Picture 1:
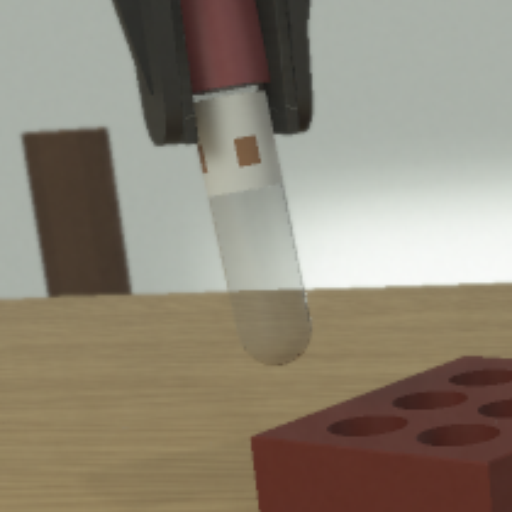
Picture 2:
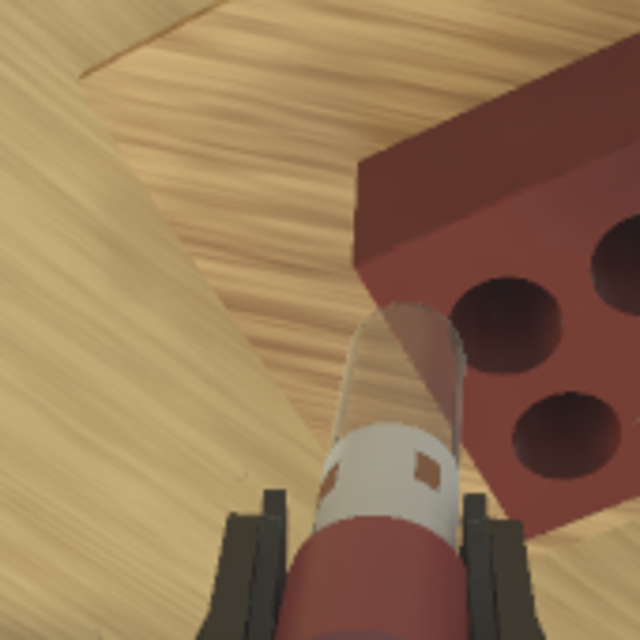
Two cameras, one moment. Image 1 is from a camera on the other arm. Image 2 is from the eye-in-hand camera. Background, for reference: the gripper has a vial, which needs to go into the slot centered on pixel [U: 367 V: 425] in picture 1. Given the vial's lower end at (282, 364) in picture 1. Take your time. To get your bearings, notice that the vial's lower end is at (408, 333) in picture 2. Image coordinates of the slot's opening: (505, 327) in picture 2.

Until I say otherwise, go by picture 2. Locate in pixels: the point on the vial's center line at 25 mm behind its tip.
(395, 451)

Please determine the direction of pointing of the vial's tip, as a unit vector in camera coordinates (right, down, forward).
[0.07, -0.41, 0.91]

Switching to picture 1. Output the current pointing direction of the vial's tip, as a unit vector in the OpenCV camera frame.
[0.17, 0.95, 0.27]

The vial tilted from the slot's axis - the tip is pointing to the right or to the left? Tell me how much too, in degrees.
Right, 5.3°

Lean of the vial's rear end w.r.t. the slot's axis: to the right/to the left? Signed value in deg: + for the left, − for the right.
5.3

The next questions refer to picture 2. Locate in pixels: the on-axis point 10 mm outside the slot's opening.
(511, 373)

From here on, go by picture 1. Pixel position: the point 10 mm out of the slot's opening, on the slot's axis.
(362, 370)

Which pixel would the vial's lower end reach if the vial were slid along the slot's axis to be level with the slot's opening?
(289, 430)

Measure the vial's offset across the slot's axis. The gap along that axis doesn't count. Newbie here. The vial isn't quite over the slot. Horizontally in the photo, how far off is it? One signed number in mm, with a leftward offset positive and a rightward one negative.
+13.9 mm

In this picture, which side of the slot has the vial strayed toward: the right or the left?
It has strayed toward the left.

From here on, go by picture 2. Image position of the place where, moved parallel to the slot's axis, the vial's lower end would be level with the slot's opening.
(408, 279)

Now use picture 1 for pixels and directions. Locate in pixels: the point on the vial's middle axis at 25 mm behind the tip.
(252, 220)

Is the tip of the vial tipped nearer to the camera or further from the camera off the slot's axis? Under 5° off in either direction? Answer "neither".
neither

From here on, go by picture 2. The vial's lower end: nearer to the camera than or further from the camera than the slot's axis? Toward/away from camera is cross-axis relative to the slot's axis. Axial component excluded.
Nearer

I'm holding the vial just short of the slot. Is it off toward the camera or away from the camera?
It's off toward the camera.
